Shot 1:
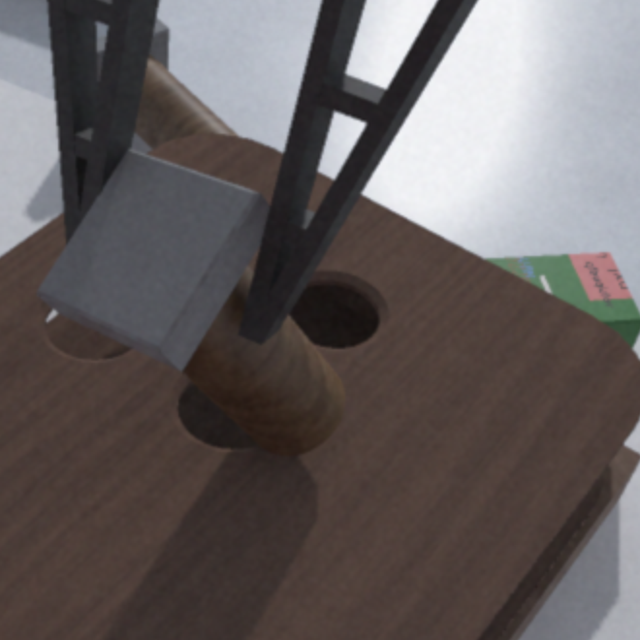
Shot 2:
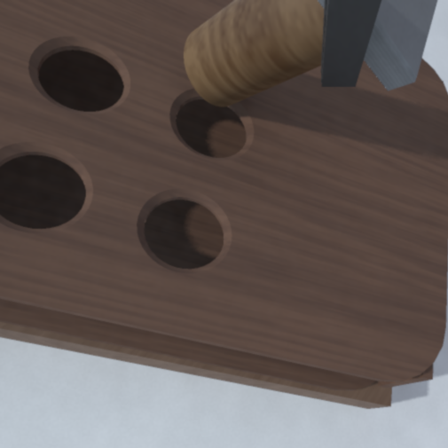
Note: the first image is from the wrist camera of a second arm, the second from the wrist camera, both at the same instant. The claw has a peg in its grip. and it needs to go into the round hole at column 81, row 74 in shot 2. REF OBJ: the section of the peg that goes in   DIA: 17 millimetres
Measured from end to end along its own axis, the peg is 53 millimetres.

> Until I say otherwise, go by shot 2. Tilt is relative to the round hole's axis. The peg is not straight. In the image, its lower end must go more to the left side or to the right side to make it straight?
right
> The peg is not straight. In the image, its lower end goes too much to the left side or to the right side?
left
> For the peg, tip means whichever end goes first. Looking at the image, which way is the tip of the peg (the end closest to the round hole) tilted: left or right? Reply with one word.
left
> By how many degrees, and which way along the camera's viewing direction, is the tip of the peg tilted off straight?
22° away from the camera
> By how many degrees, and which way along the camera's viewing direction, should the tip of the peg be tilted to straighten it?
22° toward the camera
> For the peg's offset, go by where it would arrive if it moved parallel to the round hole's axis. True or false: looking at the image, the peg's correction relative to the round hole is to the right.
False
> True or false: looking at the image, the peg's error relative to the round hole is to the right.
True
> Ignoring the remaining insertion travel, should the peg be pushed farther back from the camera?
No.
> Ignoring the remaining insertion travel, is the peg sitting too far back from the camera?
Yes.
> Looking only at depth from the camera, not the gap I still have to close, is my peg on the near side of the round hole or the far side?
It's on the far side.
